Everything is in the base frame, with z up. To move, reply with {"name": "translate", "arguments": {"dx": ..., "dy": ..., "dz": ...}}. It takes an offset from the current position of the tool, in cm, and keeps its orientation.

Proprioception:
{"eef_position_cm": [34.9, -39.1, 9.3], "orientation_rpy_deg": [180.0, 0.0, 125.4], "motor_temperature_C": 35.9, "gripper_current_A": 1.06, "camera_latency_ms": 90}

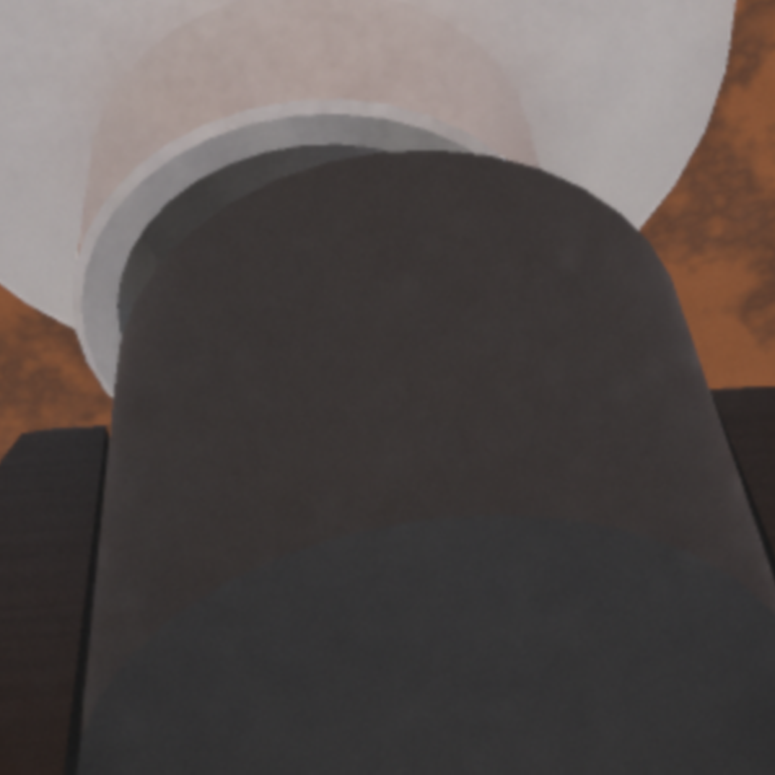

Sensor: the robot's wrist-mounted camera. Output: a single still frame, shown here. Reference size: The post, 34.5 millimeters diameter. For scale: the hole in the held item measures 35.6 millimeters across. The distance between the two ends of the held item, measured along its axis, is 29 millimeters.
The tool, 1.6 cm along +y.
{"name": "translate", "arguments": {"dx": 0.0, "dy": 1.6, "dz": 0.0}}
